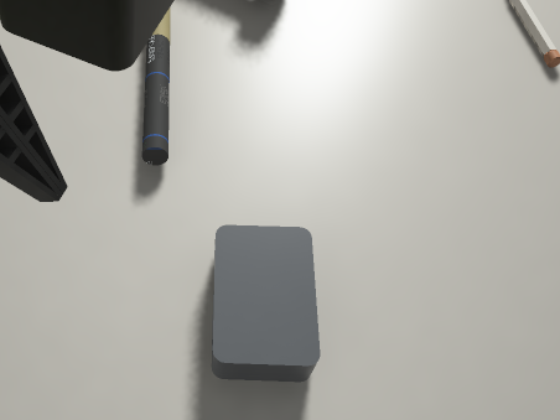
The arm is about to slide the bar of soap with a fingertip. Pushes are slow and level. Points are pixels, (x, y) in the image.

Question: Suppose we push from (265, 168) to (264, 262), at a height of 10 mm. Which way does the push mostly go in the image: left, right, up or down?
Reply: down

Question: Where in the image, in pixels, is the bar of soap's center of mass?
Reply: (262, 301)

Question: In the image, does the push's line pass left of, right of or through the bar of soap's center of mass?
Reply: Through it

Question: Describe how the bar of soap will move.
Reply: It slides along with almost no turn.
